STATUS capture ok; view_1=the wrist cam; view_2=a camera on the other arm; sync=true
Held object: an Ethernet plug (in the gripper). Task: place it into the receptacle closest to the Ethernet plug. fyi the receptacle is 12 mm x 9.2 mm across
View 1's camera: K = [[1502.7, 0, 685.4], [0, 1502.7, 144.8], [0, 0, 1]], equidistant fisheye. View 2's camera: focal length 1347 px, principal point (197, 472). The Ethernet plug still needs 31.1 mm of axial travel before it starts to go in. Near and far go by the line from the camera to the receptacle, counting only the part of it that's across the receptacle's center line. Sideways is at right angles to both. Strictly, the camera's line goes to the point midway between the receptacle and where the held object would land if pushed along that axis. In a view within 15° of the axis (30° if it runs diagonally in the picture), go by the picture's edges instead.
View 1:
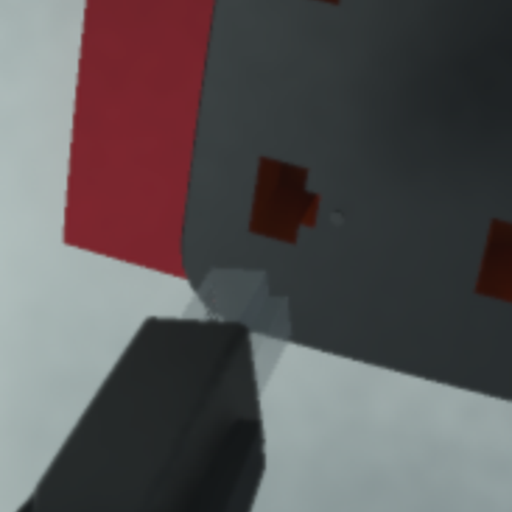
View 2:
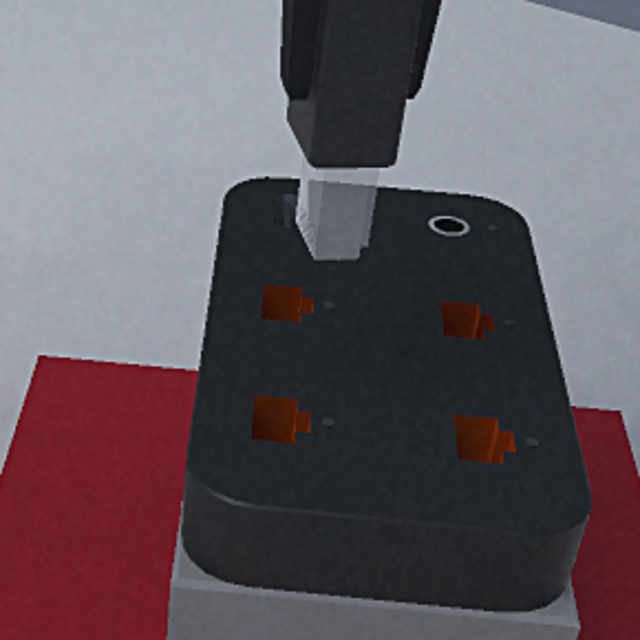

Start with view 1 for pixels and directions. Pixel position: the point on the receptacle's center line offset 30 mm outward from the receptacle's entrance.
(209, 312)
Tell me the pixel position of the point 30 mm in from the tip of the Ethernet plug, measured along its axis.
(161, 462)
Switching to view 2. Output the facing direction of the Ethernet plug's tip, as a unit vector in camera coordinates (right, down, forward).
[-0.06, 0.78, 0.62]
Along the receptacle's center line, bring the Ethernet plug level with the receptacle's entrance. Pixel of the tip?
(303, 413)
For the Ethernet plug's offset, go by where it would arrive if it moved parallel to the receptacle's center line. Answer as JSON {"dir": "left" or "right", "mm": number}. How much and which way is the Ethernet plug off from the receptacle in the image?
{"dir": "right", "mm": 4.4}
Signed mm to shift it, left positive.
4.4 mm
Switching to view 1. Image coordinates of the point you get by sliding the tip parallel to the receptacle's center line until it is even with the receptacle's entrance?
(312, 195)
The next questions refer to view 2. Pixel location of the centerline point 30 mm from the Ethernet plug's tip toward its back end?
(353, 37)
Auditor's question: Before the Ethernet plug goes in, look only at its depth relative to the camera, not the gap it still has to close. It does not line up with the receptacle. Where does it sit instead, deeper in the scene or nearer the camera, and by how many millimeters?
Deeper in the scene, 2.4 mm
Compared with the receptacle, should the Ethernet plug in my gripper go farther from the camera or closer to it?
It should go closer to the camera.
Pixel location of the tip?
(326, 240)
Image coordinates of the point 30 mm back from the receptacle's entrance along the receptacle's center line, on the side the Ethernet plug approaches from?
(294, 251)
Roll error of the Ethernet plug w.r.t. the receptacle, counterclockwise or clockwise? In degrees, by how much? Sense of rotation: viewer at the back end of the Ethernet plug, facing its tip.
Counterclockwise, 14 degrees
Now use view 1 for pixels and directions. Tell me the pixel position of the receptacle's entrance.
(277, 200)
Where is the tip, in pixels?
(245, 312)
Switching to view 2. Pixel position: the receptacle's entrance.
(274, 418)
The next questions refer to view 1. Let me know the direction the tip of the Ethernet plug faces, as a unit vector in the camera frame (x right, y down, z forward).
[0.03, -0.40, 0.91]
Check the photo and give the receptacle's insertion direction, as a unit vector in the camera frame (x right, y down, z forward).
[0.03, -0.40, 0.91]
